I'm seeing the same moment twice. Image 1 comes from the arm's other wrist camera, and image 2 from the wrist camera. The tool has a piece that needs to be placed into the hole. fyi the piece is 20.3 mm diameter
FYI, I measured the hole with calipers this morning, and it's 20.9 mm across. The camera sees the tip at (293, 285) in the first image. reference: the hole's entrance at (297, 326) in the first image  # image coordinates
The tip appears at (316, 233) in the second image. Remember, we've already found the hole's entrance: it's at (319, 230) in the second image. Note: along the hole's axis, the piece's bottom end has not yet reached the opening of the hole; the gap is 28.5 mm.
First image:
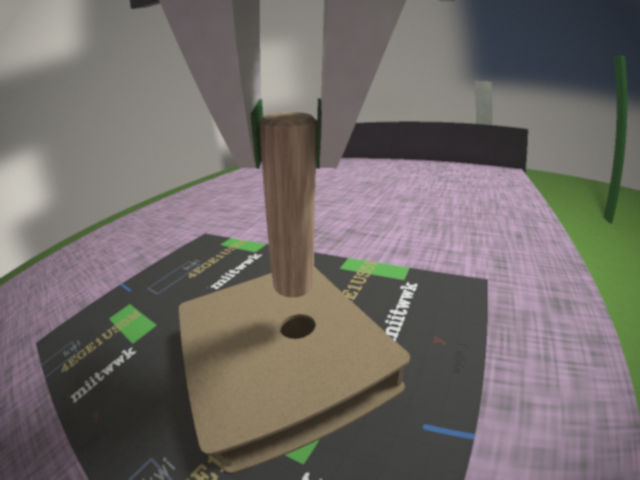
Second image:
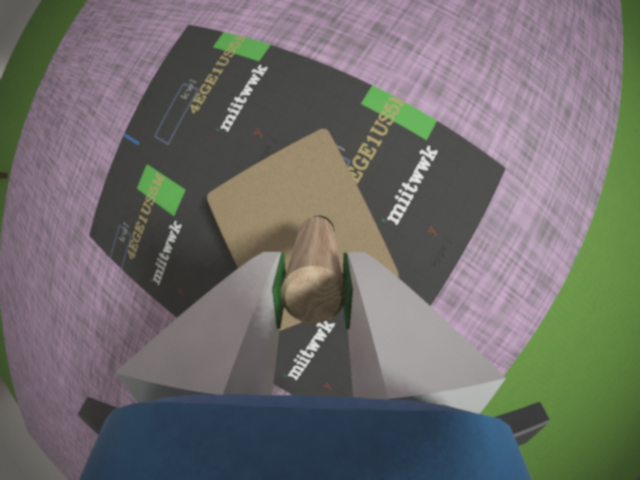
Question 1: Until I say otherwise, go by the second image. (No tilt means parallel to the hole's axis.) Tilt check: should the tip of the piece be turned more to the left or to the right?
right
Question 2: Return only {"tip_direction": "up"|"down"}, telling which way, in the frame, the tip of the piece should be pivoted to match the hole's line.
{"tip_direction": "down"}
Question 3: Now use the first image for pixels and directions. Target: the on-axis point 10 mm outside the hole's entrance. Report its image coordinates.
(294, 312)
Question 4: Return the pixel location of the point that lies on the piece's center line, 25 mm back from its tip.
(291, 245)
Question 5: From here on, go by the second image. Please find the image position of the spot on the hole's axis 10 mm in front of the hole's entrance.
(317, 231)
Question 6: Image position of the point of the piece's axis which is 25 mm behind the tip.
(315, 245)
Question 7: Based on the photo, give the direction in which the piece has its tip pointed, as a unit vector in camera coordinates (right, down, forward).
[0.00, -0.27, 0.96]
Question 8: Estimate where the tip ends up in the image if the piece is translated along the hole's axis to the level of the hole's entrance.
(322, 230)
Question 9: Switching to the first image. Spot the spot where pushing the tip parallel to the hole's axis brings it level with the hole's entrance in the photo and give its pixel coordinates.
(301, 325)
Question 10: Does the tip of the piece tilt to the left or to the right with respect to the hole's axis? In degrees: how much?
Left, 6°
